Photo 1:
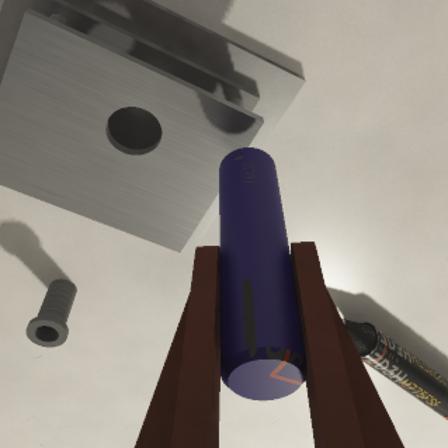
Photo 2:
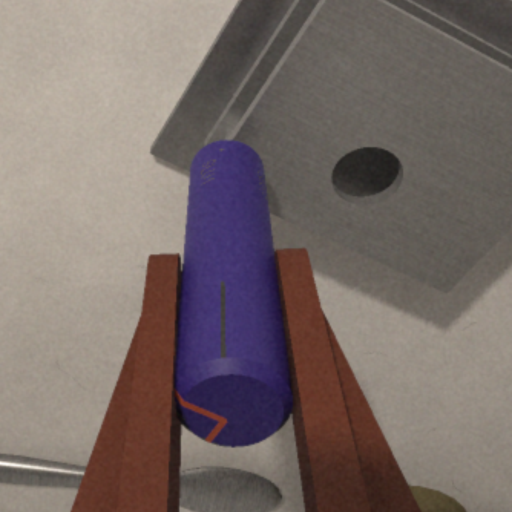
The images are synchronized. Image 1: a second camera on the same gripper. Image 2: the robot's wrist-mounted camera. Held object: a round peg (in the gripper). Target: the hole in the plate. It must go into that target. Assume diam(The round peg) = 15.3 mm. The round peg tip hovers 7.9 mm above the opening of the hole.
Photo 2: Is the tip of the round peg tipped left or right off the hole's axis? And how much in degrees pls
left, 1 deg
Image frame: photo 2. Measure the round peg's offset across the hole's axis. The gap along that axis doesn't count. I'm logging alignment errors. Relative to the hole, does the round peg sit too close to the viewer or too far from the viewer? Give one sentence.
It sits too close to the viewer.
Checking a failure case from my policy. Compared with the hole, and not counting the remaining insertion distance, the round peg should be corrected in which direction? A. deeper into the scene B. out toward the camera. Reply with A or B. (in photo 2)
A
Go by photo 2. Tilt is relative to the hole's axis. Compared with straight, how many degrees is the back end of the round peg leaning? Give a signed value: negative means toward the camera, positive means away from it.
-4°
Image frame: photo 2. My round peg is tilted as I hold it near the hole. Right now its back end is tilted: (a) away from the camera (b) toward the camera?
b
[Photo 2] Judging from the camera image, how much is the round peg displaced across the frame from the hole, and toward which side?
29 mm toward the left
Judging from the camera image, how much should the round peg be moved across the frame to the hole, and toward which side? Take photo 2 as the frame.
29 mm toward the right
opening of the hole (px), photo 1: (133, 131)
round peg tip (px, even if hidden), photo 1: (247, 167)
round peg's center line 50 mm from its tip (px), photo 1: (261, 338)
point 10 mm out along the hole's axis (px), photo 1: (127, 151)
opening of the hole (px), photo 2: (367, 176)
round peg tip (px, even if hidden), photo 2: (226, 169)
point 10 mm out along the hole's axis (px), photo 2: (377, 205)
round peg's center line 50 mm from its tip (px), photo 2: (231, 361)
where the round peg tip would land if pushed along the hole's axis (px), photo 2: (226, 148)
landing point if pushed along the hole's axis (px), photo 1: (245, 151)
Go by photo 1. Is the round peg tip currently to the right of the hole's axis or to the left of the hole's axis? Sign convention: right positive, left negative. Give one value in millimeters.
+32
